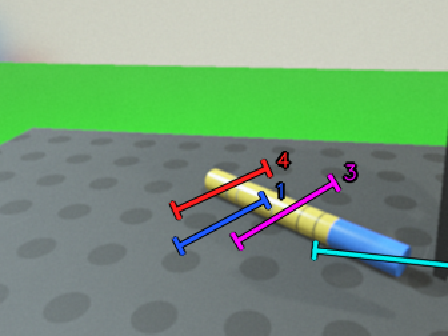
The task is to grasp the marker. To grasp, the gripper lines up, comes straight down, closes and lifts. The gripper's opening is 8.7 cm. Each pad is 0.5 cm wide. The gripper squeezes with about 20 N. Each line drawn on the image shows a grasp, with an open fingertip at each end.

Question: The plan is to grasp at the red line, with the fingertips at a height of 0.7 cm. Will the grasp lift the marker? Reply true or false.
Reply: true
